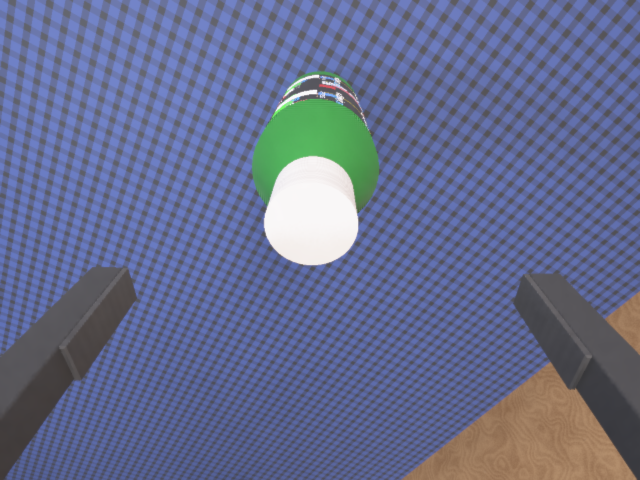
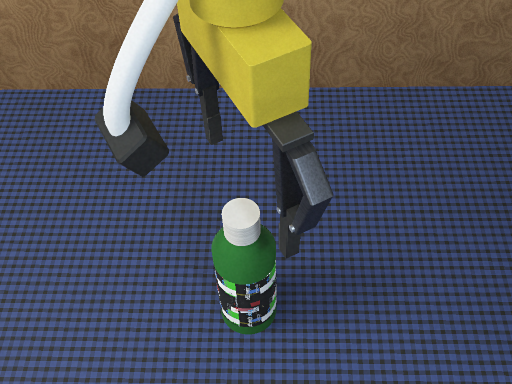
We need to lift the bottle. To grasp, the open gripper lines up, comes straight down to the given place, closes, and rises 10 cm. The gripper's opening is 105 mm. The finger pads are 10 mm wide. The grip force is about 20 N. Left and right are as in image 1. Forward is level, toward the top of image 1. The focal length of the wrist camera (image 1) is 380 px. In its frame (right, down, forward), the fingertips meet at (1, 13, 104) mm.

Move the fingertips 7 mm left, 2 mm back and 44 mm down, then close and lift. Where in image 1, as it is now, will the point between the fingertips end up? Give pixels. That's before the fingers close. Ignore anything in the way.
(305, 218)

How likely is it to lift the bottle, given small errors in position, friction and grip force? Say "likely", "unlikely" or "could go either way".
could go either way

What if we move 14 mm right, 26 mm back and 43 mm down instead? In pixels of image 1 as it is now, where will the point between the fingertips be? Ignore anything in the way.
(360, 272)

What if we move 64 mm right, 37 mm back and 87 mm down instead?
(449, 242)

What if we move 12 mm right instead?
(368, 286)

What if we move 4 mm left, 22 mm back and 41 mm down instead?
(314, 267)
